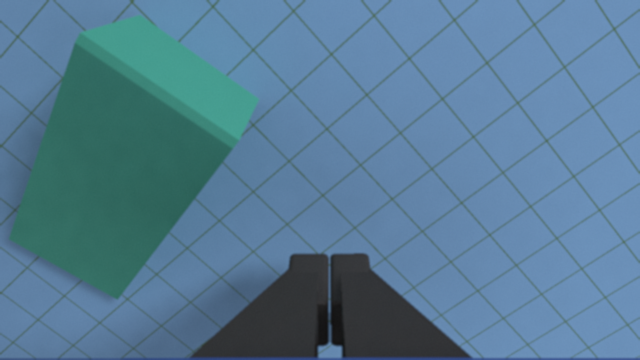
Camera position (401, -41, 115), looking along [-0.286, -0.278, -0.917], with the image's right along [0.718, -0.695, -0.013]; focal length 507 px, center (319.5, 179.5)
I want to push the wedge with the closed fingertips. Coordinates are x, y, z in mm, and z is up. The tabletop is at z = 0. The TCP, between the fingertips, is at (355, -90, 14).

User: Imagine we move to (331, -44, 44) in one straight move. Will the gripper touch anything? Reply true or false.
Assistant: false
